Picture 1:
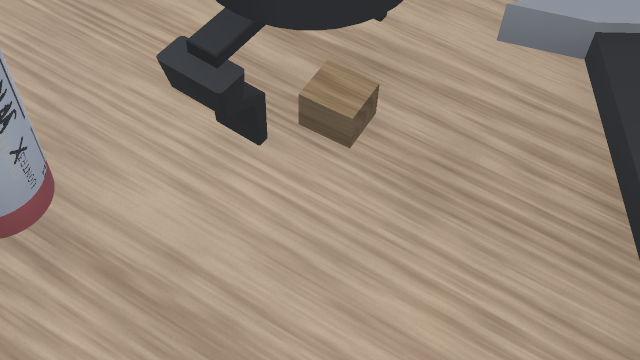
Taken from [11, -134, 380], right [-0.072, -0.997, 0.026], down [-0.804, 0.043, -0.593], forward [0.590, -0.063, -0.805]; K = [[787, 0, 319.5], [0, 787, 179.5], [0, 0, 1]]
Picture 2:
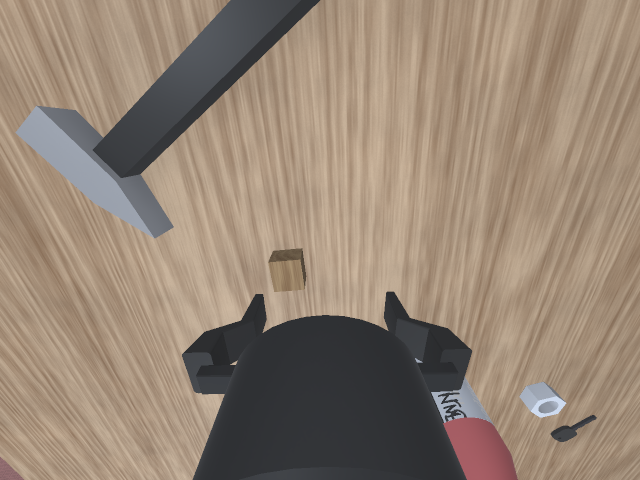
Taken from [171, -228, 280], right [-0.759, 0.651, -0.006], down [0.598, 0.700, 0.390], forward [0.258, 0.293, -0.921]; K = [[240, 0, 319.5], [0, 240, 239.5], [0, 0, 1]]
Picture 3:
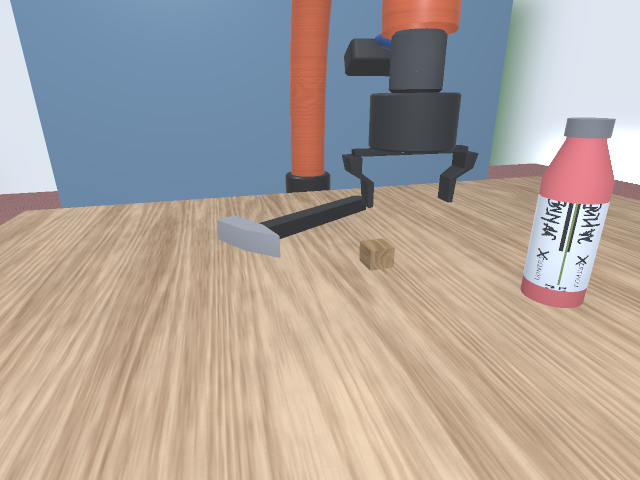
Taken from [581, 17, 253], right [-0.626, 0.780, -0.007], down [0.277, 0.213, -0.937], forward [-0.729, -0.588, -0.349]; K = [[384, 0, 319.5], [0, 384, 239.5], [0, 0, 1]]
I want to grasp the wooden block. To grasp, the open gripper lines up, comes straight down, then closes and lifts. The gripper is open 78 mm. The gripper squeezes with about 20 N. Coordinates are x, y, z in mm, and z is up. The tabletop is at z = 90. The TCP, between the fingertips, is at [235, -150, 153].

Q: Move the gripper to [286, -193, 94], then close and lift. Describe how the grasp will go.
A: A finger hits the wooden block on the way in.

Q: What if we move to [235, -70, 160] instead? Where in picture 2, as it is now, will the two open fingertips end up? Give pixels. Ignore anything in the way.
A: [342, 381] and [450, 380]

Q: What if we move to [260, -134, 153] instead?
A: [256, 340] and [368, 338]

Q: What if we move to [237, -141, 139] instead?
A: [276, 304] and [384, 302]

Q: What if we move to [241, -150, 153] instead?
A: [258, 311] and [377, 309]
